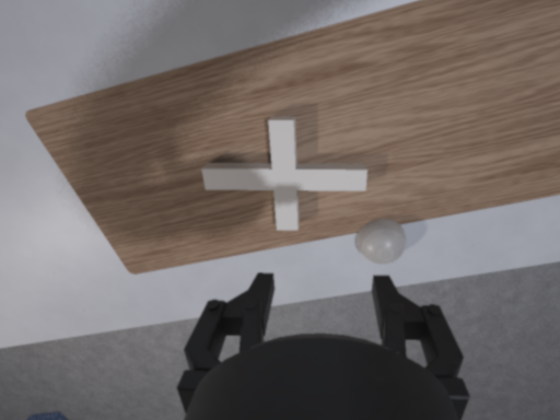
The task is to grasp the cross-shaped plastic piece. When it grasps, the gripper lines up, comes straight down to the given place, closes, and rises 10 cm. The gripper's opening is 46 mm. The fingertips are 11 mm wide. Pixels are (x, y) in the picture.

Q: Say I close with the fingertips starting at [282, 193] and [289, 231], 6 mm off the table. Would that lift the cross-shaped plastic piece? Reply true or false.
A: false
